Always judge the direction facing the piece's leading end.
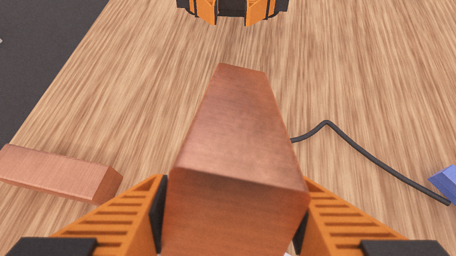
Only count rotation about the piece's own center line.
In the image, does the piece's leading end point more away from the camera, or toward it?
Away
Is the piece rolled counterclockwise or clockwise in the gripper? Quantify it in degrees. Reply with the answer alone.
12° counterclockwise
